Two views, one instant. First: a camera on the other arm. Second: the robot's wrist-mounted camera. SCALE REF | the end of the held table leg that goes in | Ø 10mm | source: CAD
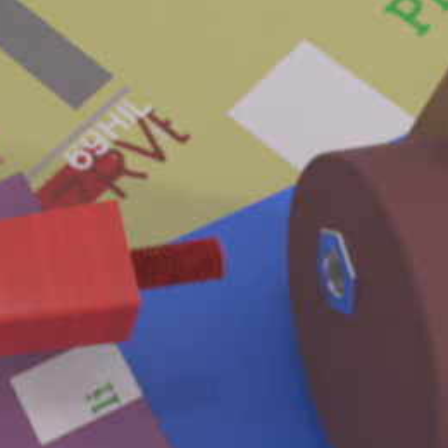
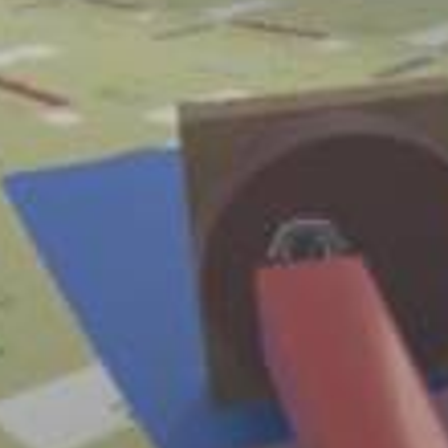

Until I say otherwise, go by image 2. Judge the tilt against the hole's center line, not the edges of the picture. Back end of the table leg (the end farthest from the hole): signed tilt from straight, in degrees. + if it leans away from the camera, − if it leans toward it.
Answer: -3°

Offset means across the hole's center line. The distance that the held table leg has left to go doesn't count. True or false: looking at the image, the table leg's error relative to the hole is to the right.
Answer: False

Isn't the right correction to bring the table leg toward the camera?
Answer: No

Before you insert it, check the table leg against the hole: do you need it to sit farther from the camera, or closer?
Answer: Farther

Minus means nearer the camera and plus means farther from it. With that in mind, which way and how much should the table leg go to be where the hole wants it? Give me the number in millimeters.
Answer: +6.4 mm
